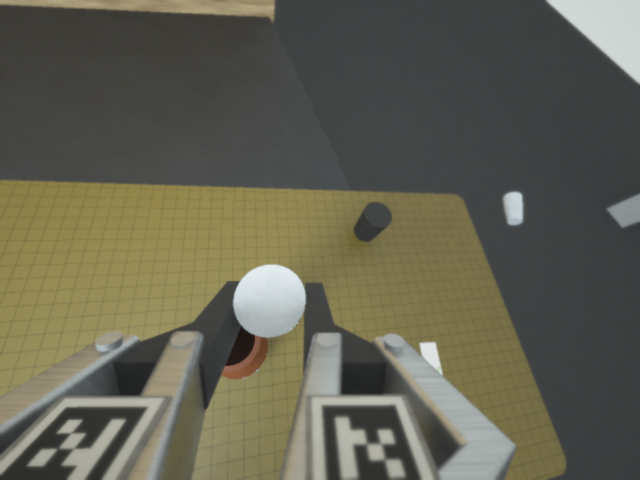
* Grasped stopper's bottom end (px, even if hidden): (280, 312)
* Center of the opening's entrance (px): (231, 340)
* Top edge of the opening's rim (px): (234, 316)
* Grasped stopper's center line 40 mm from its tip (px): (270, 300)
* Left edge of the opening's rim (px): (206, 339)
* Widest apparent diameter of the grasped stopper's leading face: 37 px
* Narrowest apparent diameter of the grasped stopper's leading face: 35 px
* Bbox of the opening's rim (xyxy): [206, 316, 255, 365]
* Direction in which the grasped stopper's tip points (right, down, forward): [-0.07, 0.35, 0.93]
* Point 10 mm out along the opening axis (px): (228, 338)
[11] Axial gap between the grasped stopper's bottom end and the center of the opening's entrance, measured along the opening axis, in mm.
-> Can't tell exactly from nearly end-on: roughly 3 to 17 mm. A side view would settle it.
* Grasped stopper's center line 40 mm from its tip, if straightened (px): (290, 289)
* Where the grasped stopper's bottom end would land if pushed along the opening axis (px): (279, 314)
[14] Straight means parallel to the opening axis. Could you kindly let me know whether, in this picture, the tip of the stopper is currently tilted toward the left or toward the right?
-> The tip is tilted toward the right.
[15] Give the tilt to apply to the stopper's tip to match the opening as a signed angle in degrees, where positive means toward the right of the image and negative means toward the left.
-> -8°
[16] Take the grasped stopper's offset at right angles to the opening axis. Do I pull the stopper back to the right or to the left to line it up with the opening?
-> left
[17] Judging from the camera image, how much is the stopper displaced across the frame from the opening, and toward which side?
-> 20 mm toward the right
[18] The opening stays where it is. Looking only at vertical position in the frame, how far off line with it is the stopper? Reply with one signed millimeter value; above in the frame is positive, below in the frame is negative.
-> +12 mm
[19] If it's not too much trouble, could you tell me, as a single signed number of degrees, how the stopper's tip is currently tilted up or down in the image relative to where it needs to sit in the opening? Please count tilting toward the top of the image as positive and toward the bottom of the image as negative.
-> +5°
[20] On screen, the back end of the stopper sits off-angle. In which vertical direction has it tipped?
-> Down
